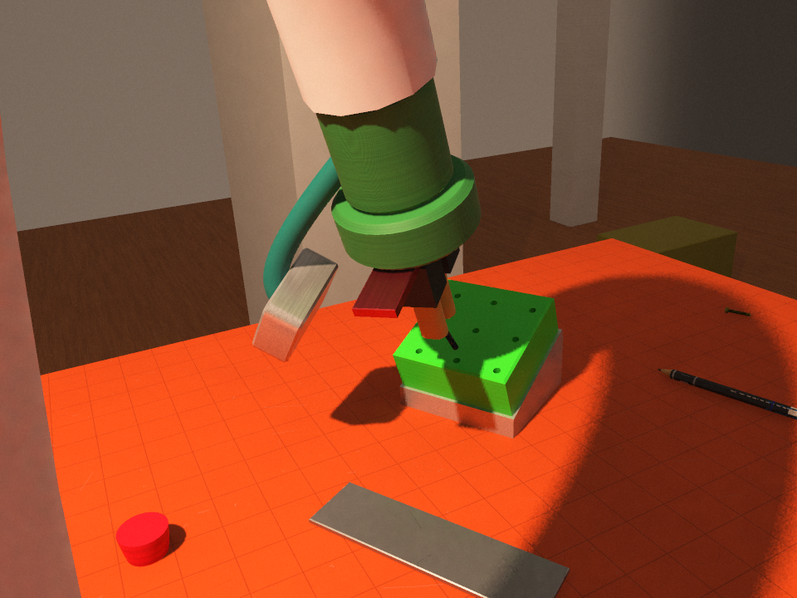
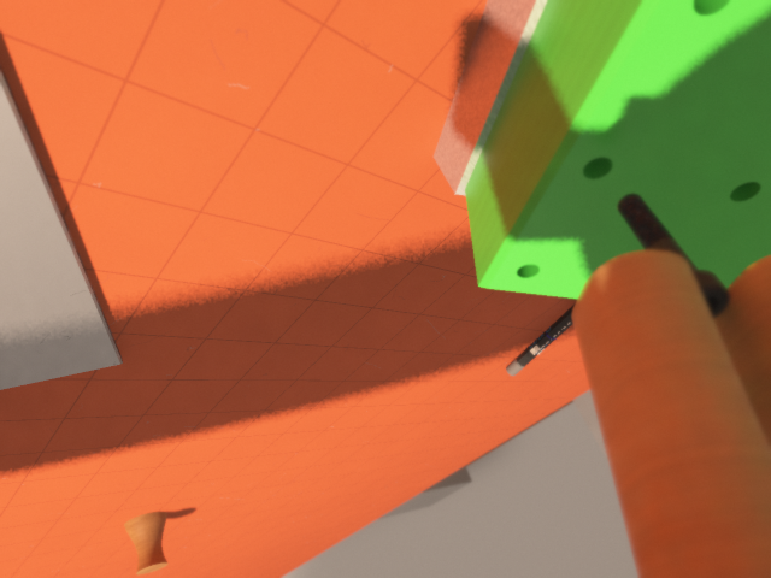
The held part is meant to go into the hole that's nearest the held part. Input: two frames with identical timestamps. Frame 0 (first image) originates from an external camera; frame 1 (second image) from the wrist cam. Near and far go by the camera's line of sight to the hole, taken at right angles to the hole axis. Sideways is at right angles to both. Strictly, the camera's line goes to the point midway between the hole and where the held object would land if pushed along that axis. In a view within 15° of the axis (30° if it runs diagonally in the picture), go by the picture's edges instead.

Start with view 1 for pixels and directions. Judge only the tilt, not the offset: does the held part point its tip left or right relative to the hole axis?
right
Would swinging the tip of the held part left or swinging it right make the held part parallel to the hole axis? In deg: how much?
left, 14°
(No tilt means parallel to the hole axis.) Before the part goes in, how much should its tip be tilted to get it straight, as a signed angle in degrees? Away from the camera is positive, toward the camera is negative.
+7°
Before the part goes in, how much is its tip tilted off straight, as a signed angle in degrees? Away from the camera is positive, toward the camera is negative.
-7°
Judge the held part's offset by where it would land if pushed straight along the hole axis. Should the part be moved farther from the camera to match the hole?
No
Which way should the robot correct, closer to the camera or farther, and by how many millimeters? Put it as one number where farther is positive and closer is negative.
-2.8 mm
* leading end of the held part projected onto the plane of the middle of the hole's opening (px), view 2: (616, 169)
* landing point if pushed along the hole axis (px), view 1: (458, 356)
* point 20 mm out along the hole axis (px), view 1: (450, 338)
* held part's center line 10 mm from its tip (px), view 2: (654, 237)
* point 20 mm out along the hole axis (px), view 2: (630, 259)
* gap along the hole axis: 8.1 mm
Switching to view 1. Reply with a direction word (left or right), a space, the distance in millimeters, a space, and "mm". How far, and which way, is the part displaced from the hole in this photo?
right 1.7 mm
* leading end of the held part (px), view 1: (456, 348)
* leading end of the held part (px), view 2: (629, 203)
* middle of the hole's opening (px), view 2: (597, 168)
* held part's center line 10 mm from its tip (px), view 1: (449, 337)
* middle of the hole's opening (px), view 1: (456, 360)
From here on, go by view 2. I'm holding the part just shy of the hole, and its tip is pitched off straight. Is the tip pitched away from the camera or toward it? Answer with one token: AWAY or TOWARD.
AWAY
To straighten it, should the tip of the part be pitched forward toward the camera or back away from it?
The tip should be pitched forward toward the camera.
